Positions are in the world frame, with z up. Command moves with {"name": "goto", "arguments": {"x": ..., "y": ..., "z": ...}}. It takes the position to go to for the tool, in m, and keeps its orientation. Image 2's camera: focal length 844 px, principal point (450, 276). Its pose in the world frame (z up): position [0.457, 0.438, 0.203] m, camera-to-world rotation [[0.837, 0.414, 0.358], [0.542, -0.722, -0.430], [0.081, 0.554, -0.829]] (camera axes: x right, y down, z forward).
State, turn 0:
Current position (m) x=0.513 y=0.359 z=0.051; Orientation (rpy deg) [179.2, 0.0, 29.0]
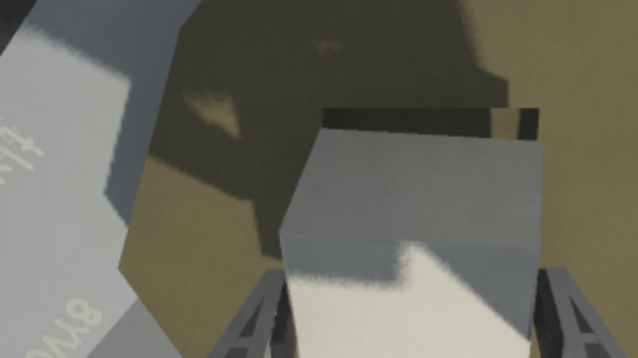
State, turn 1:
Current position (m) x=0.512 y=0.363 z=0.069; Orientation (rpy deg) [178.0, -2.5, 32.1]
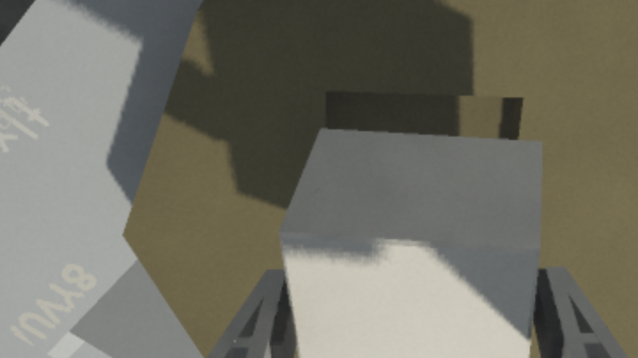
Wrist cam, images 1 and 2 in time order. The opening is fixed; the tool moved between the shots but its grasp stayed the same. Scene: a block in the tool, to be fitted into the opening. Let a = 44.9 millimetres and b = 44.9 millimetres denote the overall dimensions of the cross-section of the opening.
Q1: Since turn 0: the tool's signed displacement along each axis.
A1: x=-0.001 y=0.004 z=0.018
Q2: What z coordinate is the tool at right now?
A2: 0.069 m
